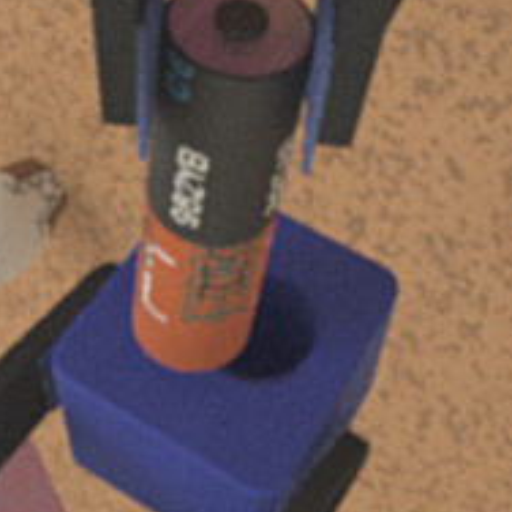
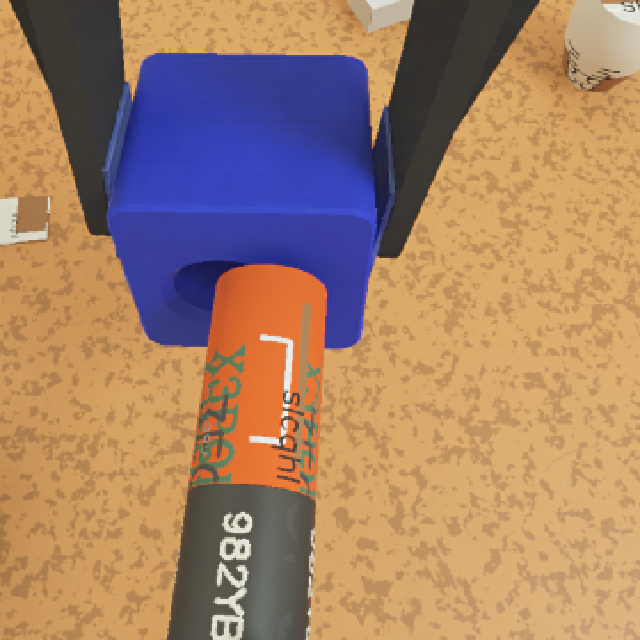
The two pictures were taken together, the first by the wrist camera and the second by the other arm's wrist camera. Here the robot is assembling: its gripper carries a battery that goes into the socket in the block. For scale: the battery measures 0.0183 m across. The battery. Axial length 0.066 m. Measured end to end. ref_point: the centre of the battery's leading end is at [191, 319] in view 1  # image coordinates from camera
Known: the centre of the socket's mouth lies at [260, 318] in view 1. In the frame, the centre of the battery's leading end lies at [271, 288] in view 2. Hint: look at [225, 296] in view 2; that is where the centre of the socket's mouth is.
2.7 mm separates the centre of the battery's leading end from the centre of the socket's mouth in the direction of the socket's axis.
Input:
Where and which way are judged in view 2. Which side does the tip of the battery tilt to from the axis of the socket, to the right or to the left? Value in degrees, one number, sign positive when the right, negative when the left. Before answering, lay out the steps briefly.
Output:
Tip at [271, 288]
30 mm back along its center line: [253, 475]
If it were straight, that would be at [262, 470]
The difference has a component of 7.6 px to the left
At about 7.03 px/mm, that's 7.6 / 7.03 = 1.1 mm
Its tail end leans asin(1.1 / 30) = 2° that way, so its tip points to the right
=> 2

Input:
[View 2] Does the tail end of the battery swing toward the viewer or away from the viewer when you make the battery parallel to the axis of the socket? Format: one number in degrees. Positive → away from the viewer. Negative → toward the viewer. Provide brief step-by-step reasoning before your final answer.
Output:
Tip at [271, 288]
30 mm back along its center line: [253, 475]
If it were straight, that would be at [262, 470]
The difference has a component of 6.6 px away from the viewer
At about 2.34 px/mm, that's 6.6 / 2.34 = 2.8 mm
Its tail end leans asin(2.8 / 30) = 5° that way, so its tip points toward the viewer
=> -5

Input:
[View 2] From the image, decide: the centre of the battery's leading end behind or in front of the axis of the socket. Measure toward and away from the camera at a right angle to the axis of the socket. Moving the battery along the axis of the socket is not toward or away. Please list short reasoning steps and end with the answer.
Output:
View 2: tip at [271, 288], socket at [225, 296]
View 1: tip at [191, 319], socket at [260, 318]
Let g be the gap along the axis, d the offset away from view 2's camera, and s the offset to the right in view 2
s ≈ 7.8 mm
In view 2 it looks -1.9 mm out along the axis: 0.86 g + 0.51 d - 0.02 s = -1.9
In view 1 it looks -10.8 mm across the axis (right is positive): 0.51 d - 0.86 s = -10.8
Solving: g = 2.7 mm, d = -8.0 mm
=> in front
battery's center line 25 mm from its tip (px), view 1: [207, 226]
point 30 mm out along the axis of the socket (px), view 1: [271, 215]
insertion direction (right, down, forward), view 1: [-0.06, 0.63, 0.77]
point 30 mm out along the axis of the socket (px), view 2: [209, 467]
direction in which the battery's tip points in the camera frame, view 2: [0.07, -0.84, 0.54]
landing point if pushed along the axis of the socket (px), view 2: [272, 275]
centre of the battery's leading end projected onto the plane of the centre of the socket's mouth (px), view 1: [191, 328]
